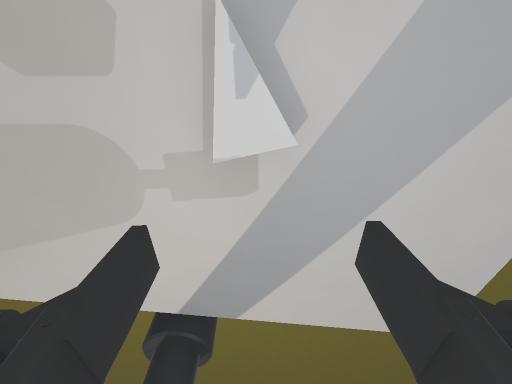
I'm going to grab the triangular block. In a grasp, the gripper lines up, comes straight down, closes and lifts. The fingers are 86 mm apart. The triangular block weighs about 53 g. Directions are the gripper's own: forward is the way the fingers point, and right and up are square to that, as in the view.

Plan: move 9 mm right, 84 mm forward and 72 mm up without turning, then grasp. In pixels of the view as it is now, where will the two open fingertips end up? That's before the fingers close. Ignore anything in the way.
(196, 57) and (340, 54)

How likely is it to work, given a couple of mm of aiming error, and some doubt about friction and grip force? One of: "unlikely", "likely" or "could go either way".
likely

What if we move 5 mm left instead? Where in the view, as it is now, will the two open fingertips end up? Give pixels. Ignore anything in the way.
(140, 247) and (347, 243)

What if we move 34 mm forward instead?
(178, 204) and (333, 201)
